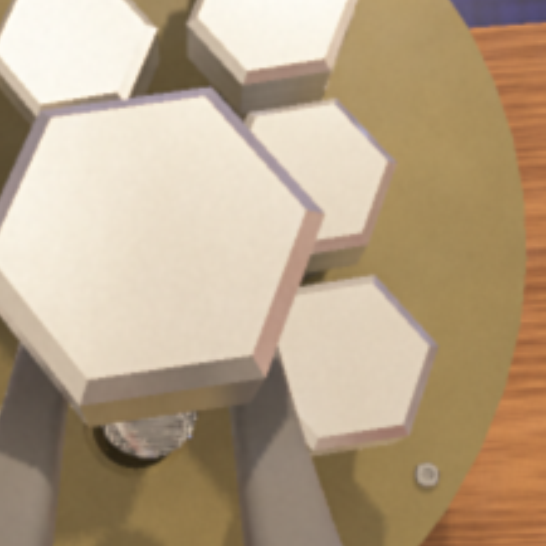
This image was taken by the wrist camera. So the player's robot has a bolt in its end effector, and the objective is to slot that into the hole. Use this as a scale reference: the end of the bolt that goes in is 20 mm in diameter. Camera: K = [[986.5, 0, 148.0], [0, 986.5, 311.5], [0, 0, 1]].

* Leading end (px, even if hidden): (148, 409)
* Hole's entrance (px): (136, 423)
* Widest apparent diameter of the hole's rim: 90 px
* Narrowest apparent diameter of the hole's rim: 88 px
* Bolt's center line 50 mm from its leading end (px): (148, 355)
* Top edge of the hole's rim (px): (136, 378)
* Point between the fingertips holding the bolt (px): (148, 310)
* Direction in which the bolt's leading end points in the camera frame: [0.00, 0.26, 0.97]
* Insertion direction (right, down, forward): [0.05, 0.23, 0.97]
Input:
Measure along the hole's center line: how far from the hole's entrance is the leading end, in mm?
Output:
Unclear when looking along the axis: about 8 to 31 mm. A side view would help.
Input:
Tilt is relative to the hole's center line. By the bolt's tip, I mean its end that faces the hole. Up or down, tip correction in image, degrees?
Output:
Up 2°
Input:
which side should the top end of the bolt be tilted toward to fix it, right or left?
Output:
left
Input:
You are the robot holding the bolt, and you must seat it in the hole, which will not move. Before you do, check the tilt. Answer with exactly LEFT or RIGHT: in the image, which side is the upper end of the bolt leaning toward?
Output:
RIGHT
